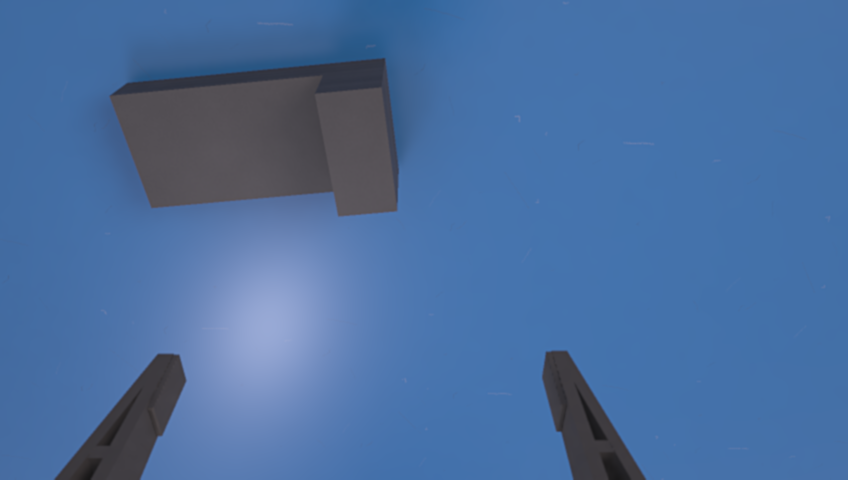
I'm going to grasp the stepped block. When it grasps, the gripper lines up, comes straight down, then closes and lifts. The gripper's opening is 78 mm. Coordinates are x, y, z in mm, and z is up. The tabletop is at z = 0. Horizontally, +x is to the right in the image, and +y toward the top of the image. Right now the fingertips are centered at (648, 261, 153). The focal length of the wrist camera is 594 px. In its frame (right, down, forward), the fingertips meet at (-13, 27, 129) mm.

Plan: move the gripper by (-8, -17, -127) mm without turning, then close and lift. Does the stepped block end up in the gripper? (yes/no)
yes

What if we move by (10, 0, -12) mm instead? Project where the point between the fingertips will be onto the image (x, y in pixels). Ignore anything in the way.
(410, 327)
